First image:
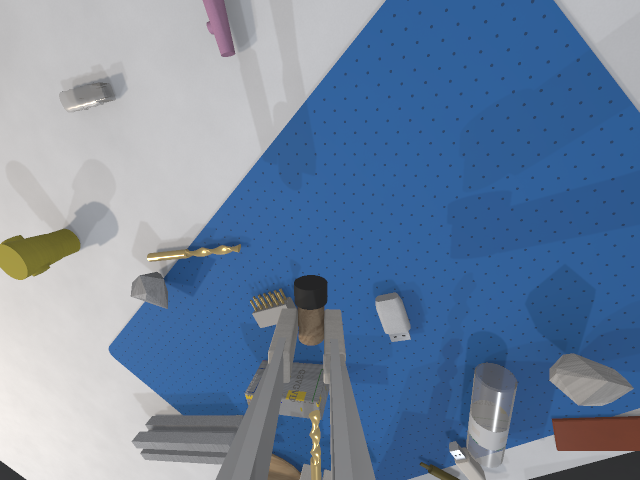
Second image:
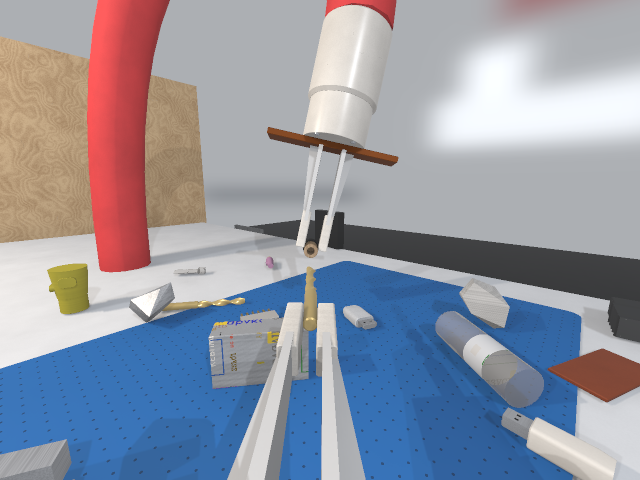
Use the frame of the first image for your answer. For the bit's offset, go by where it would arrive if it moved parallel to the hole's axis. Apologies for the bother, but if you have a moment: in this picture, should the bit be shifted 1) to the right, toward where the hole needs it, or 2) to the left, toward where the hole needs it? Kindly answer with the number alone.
2

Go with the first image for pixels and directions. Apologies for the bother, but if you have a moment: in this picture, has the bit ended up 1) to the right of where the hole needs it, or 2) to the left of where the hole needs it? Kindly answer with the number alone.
1

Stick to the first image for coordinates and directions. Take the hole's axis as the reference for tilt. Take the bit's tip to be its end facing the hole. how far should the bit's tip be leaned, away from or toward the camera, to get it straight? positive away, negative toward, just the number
+5°

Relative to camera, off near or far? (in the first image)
Far

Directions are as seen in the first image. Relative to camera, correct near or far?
Near

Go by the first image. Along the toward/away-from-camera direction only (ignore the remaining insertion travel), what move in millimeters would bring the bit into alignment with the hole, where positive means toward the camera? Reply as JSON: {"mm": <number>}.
{"mm": 4.2}
